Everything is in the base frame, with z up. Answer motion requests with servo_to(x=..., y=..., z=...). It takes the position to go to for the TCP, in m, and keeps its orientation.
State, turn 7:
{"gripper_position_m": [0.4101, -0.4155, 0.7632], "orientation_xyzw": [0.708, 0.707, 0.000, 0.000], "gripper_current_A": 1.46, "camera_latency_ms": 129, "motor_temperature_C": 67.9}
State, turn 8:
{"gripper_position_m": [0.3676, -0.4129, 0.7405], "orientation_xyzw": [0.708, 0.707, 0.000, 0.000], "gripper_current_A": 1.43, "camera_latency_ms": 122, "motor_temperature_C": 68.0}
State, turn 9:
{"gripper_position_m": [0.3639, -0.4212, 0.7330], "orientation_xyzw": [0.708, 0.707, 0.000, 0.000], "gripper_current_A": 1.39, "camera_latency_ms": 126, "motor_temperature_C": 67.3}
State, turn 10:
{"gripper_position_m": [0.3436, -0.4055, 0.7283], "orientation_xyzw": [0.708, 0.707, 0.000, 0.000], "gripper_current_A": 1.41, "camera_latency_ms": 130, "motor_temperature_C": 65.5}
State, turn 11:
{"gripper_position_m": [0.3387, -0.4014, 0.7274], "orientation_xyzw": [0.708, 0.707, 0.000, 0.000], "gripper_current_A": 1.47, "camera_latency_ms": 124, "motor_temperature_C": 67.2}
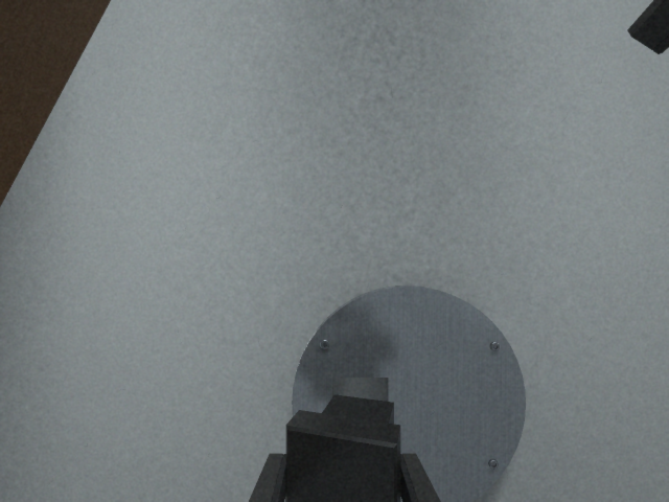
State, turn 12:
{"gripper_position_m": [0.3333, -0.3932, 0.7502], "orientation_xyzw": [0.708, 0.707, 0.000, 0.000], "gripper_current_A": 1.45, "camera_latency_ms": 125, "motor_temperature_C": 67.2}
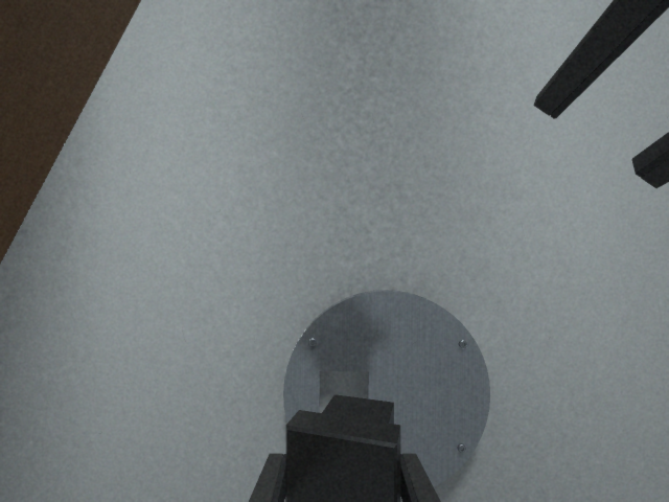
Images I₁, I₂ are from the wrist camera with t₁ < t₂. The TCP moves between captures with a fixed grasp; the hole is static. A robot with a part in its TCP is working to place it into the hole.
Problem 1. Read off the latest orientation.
[0.708, 0.707, 0.000, 0.000]
